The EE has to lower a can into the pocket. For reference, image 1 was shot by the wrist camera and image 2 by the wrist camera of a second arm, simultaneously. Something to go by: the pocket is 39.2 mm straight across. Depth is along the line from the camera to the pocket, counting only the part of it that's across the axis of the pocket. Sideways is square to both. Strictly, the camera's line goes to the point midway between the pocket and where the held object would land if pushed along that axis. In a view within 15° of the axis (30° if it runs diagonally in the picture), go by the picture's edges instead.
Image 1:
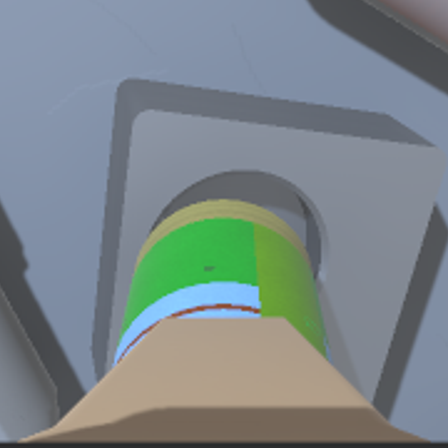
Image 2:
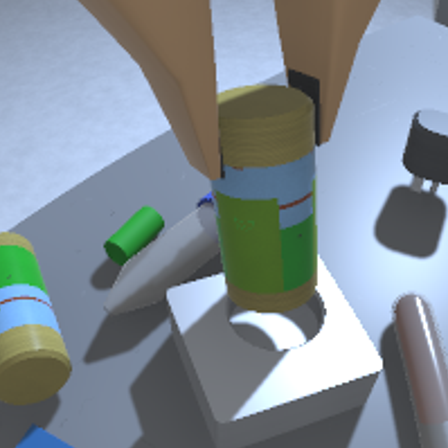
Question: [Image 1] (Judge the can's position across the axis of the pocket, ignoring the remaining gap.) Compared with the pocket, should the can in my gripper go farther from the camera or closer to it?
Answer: It should go farther from the camera.
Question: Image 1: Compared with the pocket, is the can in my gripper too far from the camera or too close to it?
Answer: It's too close to the camera.
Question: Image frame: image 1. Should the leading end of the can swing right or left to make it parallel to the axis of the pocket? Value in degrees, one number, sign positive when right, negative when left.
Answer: -11.0
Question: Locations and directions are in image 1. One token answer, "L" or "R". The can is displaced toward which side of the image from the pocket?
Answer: L
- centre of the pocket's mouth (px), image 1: [237, 266]
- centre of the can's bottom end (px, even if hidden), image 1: [223, 283]
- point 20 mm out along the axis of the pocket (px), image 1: [260, 306]
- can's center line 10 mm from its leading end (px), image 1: [223, 304]
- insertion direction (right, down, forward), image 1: [-0.21, -0.55, 0.81]
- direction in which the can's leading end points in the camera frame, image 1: [0.00, -0.56, 0.83]
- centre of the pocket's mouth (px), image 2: [276, 308]
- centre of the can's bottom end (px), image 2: [271, 286]
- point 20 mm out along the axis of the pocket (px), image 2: [279, 277]
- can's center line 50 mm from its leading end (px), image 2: [263, 178]
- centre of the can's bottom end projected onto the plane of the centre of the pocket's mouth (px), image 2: [270, 300]
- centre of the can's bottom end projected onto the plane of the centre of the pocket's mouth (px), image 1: [214, 266]
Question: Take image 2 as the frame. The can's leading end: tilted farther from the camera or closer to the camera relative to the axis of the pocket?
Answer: closer
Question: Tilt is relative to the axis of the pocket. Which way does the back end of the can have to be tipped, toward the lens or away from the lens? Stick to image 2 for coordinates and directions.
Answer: Toward the lens
